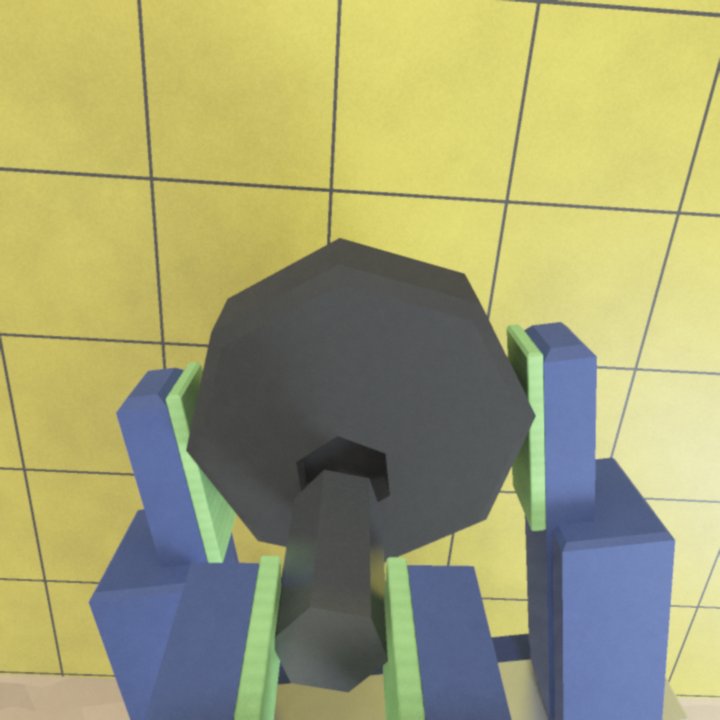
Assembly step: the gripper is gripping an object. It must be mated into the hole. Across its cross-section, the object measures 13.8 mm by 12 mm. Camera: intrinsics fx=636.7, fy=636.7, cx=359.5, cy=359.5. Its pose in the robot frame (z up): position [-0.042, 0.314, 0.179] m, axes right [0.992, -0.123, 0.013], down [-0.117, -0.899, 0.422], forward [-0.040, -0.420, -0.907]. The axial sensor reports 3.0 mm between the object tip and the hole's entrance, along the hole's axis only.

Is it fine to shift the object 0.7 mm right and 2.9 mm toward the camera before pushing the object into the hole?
Not yet. Tilt the object's tail end 2.5 deg away from the camera, pivoting on its tip. Turn it 11.6 deg clockwise, as seen from its tail end. Then make that move, and push it straight in.

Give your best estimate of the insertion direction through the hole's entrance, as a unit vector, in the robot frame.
[0.00, 0.01, -1.00]

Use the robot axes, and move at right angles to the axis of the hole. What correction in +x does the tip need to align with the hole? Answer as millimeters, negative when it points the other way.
1.2

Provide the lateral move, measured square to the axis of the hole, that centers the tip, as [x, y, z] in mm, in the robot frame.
[1.2, 2.8, 0.0]

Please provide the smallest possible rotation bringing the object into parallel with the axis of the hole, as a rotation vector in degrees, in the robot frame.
[3, 1, 0]

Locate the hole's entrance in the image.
(343, 479)

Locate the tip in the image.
(338, 506)

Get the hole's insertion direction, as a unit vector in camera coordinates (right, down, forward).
[-0.02, -0.43, 0.90]

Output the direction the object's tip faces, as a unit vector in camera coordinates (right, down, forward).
[0.01, -0.39, 0.92]

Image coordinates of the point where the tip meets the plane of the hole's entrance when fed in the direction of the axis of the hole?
(338, 494)
